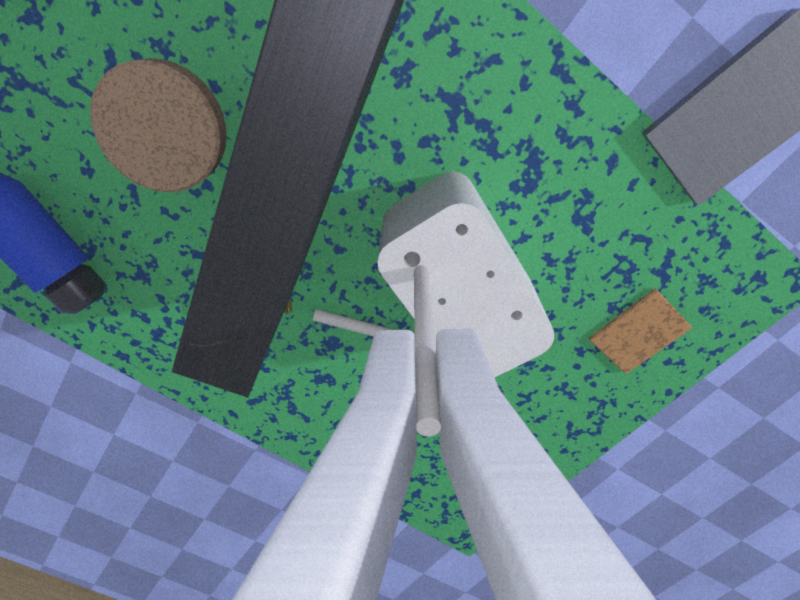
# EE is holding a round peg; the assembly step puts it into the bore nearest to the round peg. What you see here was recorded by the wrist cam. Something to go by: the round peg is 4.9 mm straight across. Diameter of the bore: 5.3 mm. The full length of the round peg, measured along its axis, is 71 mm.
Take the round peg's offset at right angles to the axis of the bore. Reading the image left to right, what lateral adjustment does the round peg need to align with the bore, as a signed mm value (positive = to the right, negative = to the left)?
-2.8 mm
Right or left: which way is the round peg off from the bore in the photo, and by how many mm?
Right, 2.8 mm
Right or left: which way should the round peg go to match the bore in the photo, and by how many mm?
Left, 2.8 mm
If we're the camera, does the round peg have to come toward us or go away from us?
toward us
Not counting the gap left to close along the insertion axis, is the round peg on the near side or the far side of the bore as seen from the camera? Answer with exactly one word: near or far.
far
